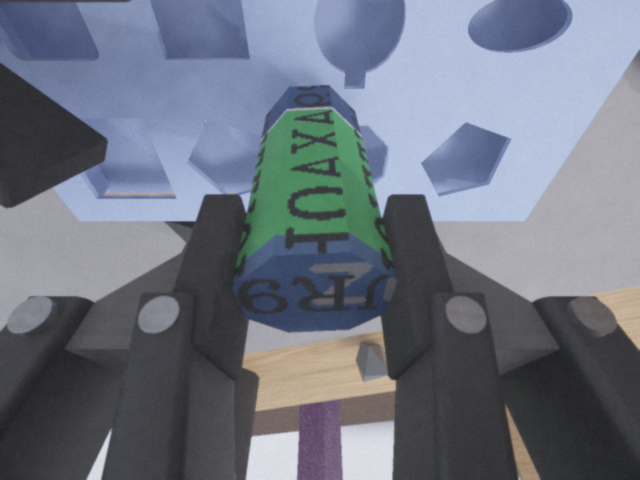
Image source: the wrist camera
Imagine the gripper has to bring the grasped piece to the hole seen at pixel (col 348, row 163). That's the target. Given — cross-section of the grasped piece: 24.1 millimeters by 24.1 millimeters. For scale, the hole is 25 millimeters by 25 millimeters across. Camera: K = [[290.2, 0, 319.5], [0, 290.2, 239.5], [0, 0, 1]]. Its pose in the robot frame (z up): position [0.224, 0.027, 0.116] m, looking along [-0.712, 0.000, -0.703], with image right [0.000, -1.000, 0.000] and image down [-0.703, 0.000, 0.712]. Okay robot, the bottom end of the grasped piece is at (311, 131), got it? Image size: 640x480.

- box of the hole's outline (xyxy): [311, 126, 387, 193]
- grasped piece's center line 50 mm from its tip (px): (315, 281)
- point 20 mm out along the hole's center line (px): (353, 199)
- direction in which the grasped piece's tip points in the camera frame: [-0.03, -0.75, 0.66]
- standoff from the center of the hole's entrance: 7.9 mm
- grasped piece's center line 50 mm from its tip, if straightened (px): (305, 271)
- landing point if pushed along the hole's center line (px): (312, 119)
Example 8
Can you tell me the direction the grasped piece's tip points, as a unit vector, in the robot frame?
[0.06, 0.03, -1.00]
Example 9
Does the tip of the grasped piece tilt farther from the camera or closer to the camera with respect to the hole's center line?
closer
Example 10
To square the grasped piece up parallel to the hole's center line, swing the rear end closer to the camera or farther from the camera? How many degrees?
closer, 3 deg
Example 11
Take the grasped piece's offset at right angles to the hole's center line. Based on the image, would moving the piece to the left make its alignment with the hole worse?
Yes
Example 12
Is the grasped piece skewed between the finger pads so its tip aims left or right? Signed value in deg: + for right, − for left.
-2
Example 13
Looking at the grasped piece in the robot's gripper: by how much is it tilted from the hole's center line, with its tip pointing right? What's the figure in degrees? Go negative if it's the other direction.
-2
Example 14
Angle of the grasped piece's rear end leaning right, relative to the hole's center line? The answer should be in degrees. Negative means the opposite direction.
2
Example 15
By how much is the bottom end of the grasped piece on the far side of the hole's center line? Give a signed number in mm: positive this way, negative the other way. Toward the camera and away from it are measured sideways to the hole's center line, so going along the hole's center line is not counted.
-15.7
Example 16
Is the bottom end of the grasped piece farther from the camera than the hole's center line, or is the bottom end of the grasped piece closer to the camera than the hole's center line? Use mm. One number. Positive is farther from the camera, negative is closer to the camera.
-15.7
